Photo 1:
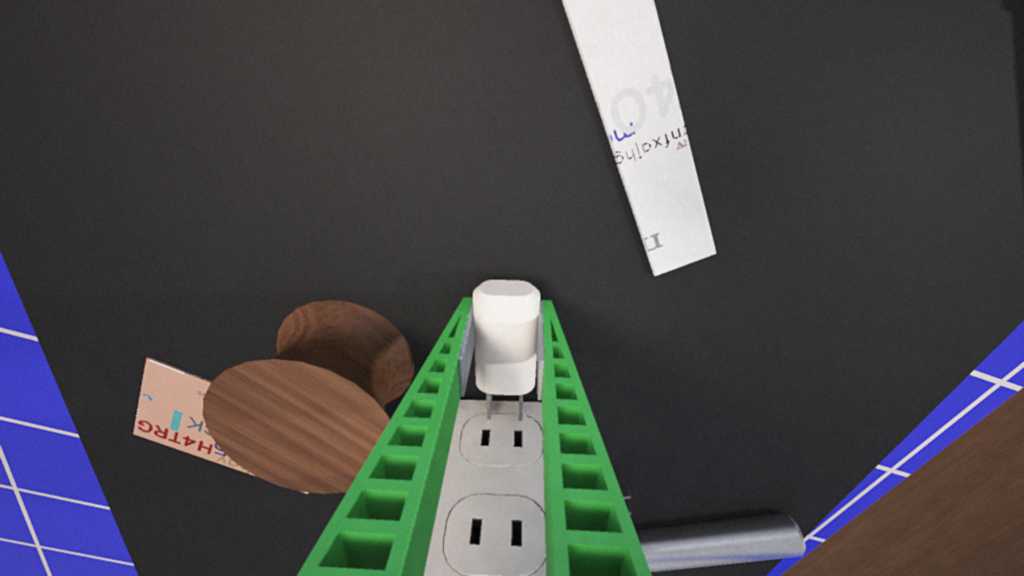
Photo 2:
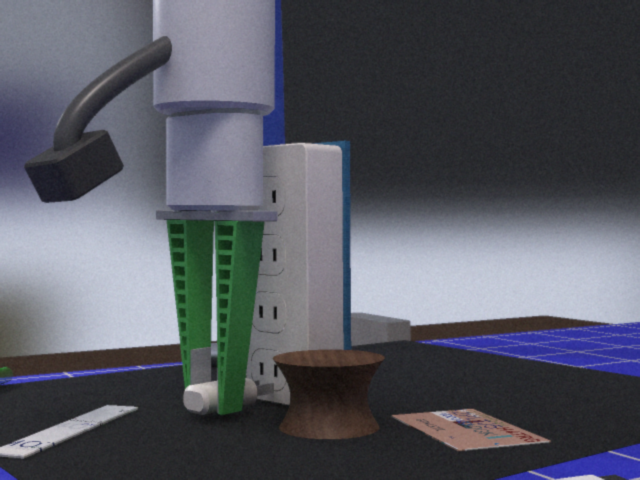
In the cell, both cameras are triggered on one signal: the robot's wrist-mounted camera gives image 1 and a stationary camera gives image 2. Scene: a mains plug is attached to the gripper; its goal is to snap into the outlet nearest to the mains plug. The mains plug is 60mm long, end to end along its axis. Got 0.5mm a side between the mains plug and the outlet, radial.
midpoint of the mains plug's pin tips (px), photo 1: (505, 415)
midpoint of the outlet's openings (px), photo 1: (501, 438)
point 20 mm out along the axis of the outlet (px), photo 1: (502, 400)
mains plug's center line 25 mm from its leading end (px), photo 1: (505, 367)
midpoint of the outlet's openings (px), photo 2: (268, 369)
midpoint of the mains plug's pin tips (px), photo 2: (266, 386)
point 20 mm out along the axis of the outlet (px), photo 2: (245, 373)
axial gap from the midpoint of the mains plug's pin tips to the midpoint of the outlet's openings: 1.4 mm
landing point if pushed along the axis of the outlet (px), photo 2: (267, 386)
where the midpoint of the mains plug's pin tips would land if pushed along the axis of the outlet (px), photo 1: (505, 417)
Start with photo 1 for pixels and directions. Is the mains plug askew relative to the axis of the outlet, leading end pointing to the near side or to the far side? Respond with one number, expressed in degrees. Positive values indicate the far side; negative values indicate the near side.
0
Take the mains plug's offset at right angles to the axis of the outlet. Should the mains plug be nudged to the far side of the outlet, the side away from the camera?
No
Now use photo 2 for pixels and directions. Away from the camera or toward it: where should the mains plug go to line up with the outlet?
Toward it
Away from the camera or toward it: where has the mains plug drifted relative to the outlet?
Away from it
